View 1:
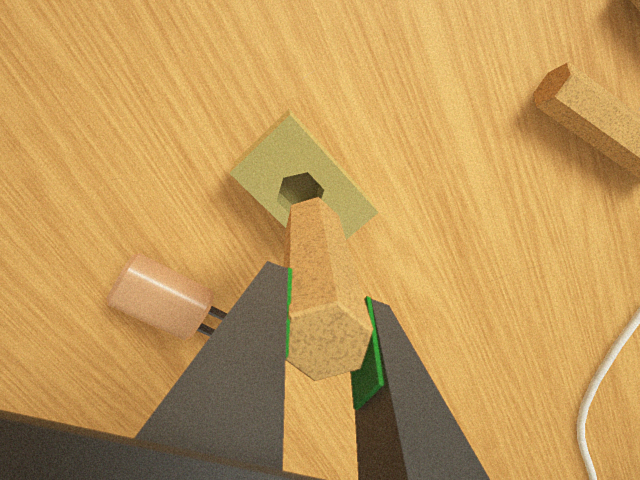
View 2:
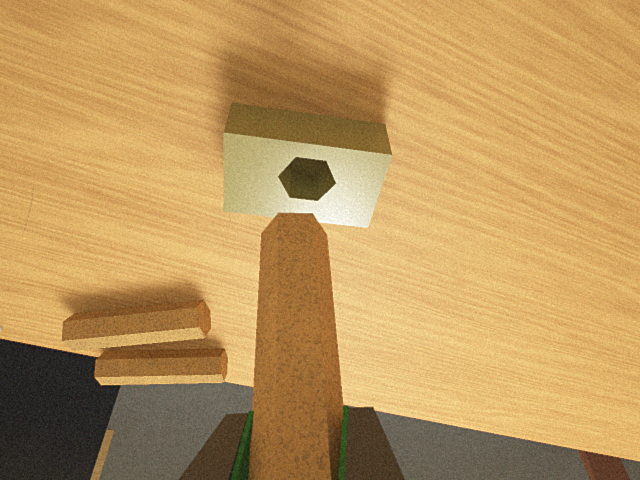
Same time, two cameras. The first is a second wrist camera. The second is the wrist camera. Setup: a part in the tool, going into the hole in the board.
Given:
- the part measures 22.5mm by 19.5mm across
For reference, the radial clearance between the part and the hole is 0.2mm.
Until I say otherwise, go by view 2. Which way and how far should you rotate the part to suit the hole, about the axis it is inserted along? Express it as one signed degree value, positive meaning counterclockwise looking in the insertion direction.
-4°

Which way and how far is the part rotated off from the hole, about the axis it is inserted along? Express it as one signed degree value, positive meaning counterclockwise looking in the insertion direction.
+4°

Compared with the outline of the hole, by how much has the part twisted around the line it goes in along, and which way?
Anticlockwise, 4°.

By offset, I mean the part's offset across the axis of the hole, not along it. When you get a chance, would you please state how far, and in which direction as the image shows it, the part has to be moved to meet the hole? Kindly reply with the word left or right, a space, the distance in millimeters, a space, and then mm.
right 4 mm

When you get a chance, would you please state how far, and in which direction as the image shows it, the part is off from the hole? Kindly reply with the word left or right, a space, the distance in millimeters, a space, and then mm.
left 4 mm

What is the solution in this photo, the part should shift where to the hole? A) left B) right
B

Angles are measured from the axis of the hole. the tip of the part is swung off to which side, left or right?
left
